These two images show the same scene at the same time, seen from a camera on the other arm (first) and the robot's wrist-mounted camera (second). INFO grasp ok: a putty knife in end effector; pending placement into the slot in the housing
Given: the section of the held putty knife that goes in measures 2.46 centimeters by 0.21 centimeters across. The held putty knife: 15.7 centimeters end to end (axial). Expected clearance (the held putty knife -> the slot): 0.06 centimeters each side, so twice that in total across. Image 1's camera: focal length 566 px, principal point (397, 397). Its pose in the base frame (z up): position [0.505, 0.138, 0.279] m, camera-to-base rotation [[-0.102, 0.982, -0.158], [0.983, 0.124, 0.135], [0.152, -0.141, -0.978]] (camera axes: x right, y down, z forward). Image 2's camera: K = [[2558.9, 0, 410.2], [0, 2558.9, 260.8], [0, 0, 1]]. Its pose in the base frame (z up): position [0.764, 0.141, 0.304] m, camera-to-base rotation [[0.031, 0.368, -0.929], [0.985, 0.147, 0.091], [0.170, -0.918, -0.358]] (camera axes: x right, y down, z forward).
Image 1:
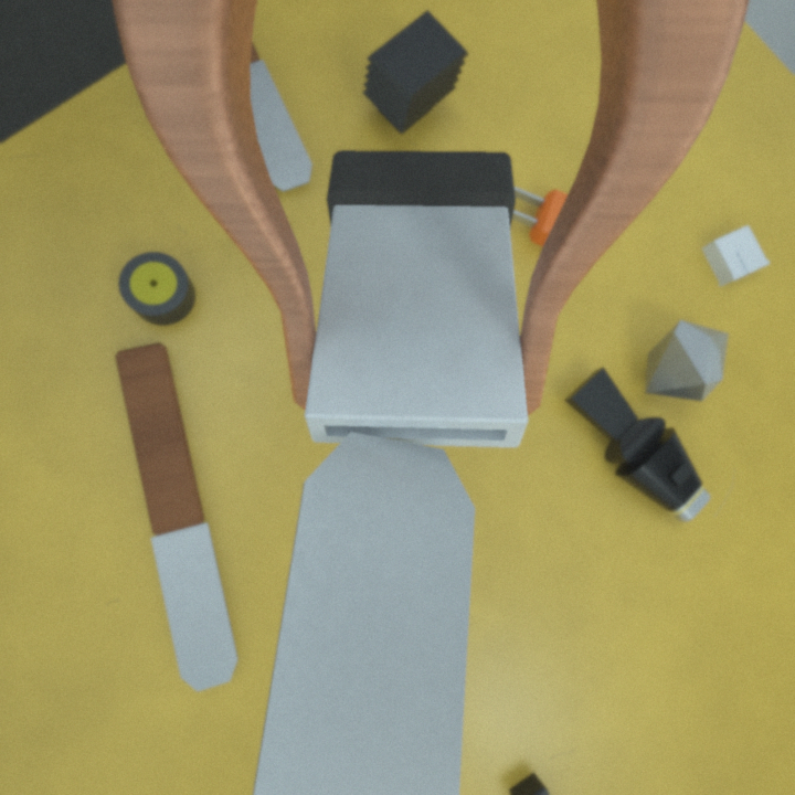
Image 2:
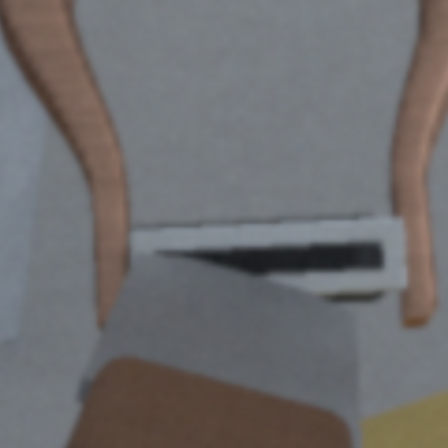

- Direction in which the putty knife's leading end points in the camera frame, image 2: [-0.03, -0.17, 0.98]
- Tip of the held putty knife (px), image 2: (246, 278)
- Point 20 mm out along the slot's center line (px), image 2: (276, 258)
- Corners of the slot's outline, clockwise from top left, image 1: (323, 425), (507, 429), (504, 440), (326, 436)
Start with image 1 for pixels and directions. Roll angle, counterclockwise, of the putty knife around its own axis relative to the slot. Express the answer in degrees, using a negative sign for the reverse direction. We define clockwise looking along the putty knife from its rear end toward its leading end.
-18
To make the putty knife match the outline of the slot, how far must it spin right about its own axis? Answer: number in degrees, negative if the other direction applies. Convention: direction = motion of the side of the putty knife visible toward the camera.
-18
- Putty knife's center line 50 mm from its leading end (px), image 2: (228, 376)
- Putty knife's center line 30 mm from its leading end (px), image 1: (372, 668)
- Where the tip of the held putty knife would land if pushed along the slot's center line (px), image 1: (397, 438)
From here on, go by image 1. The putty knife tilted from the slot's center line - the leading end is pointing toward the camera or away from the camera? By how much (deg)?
Toward, 11°
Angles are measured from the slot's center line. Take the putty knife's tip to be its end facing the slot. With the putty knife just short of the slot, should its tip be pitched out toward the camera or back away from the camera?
Back away from the camera
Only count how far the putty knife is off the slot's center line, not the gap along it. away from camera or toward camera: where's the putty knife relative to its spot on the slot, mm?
away from camera, 2 mm
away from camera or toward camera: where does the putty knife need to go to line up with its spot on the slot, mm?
toward camera, 2 mm
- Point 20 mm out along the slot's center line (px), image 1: (412, 575)
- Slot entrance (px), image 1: (415, 433)
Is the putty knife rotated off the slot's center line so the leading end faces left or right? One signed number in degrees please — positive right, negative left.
4
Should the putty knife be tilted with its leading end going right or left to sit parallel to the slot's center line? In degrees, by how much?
Left, 4°
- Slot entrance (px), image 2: (268, 260)
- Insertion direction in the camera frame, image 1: [0.04, -0.85, 0.52]
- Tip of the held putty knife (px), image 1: (397, 441)
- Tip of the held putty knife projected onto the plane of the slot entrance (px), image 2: (246, 278)
